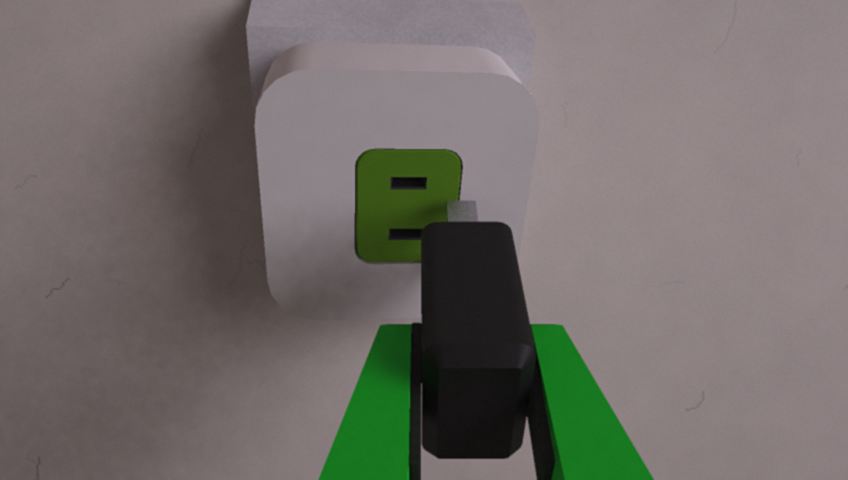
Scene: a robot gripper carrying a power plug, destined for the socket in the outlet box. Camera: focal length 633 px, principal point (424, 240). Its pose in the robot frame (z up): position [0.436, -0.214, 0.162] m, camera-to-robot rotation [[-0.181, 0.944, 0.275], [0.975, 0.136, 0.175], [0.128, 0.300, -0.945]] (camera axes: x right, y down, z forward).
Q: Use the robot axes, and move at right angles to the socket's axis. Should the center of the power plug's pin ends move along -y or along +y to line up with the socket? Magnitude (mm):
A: 12.3 mm -y

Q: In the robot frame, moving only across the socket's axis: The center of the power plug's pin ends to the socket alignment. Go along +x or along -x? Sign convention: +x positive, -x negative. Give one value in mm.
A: -1.7

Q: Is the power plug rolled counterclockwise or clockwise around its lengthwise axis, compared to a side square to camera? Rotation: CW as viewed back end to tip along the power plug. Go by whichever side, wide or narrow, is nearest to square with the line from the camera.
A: Clockwise

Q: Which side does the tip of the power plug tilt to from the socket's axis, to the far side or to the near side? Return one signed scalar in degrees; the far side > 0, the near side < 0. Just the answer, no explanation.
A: -4

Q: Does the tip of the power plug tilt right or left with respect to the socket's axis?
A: Right

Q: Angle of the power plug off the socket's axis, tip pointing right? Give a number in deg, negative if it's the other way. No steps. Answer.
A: 8

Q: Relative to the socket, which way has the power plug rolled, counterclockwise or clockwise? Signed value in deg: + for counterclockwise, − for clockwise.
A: 4

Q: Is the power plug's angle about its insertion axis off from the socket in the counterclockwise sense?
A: Yes.

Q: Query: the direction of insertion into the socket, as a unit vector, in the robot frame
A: [-0.23, -0.04, -0.97]

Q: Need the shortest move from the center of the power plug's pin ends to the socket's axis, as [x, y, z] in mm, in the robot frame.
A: [-1.7, -12.3, 0.9]

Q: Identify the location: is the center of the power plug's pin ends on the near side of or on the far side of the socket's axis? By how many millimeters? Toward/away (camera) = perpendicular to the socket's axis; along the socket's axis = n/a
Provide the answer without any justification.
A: 6.9 mm to the far side
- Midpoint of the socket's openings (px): (407, 209)
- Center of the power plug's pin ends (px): (459, 225)
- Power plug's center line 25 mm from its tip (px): (466, 302)
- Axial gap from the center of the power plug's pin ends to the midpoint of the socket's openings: 1.2 mm
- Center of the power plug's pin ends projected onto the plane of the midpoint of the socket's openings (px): (459, 223)
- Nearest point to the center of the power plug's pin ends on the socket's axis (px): (407, 211)
